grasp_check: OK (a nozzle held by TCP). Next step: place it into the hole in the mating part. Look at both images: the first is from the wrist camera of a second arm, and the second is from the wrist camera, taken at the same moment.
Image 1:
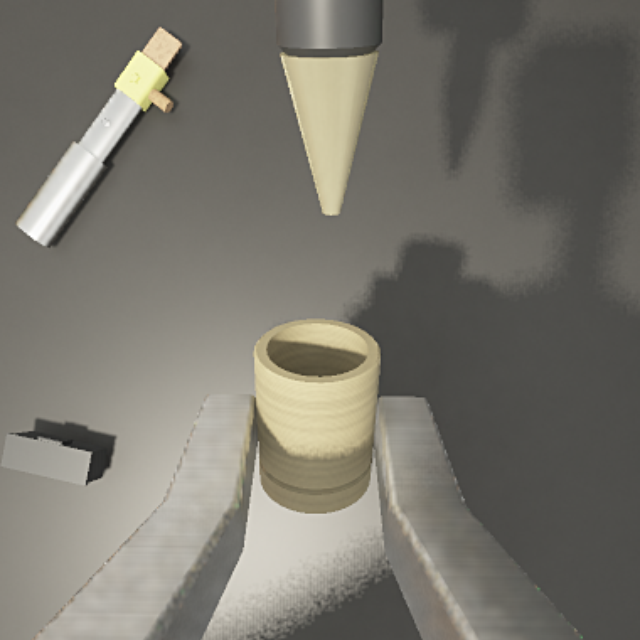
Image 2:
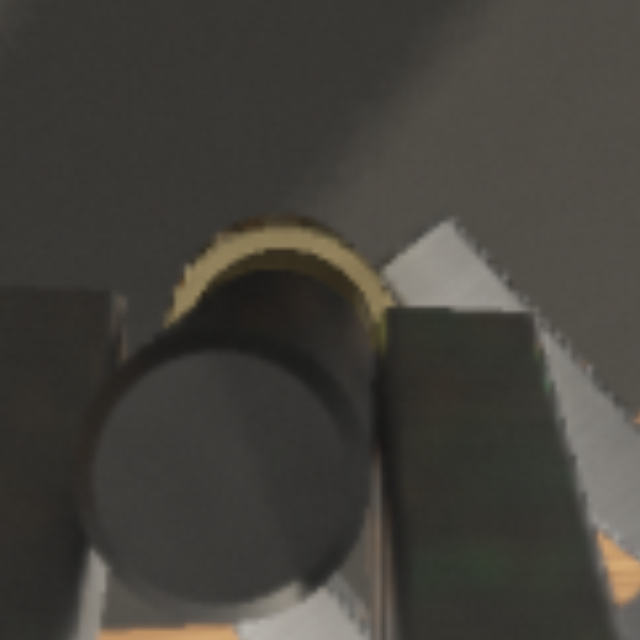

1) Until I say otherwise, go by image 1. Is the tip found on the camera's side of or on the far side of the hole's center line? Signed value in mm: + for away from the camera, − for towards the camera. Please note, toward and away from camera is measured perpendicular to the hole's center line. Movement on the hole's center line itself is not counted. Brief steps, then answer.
Tip at x=331, y=212, hole at x=317, y=348
Gap along the axis ≈ 20.8 mm
Pushed straight in, it lands at x=327, y=343
Its miss has a component of 5.7 px away from the camera
Scale that way ≈ 3.31 px/mm
Offset = 5.7 / 3.31 = 1.7 mm
Final answer: 1.7
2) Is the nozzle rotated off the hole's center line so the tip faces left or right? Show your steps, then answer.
Tip at x=331, y=212
20 mm back along its center line: x=329, y=46
If it were straight, that would be at x=336, y=47
The difference has a component of 7.0 px left
At about 8.33 px/mm, that's 7.0 / 8.33 = 0.8 mm
Its tail end leans asin(0.8 / 20) = 2° that way, so its tip points right
Final answer: Right
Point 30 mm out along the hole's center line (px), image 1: x=321, y=145
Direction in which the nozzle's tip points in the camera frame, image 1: [0.02, 0.83, 0.56]
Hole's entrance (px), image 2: x=281, y=343
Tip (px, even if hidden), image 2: x=287, y=339
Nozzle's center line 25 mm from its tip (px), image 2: x=269, y=377
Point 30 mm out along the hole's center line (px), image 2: x=286, y=386
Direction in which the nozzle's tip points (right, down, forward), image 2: [0.06, -0.06, 1.00]
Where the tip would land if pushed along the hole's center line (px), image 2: x=284, y=315
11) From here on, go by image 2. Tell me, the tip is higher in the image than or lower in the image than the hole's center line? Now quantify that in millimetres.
Higher, 2.3 mm
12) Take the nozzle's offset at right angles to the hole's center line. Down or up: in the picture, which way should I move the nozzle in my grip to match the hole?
down
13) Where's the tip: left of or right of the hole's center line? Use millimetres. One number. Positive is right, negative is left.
0.2
